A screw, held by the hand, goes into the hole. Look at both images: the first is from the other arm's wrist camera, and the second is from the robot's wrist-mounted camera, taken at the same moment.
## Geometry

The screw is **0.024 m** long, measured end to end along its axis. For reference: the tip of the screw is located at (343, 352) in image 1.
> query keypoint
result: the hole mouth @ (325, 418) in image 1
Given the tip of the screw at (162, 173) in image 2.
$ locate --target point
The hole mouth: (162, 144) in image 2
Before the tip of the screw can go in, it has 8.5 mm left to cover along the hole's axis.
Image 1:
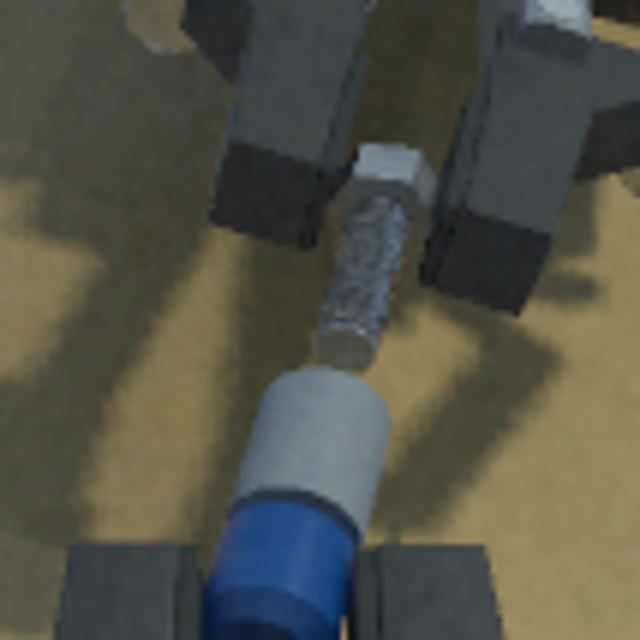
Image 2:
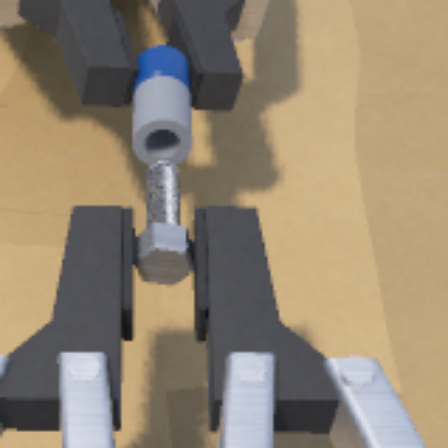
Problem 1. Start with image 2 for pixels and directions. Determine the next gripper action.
It's lined up and straight, so push it straight in.
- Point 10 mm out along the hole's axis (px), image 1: (346, 340)
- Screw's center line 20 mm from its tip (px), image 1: (381, 210)
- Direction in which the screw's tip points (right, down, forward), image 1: [-0.24, 0.77, -0.58]
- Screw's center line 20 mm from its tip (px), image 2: (163, 250)
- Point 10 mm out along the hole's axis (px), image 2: (162, 178)
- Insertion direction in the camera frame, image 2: [0.03, -0.74, 0.68]
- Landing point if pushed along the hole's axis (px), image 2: (162, 144)
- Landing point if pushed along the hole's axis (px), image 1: (325, 418)
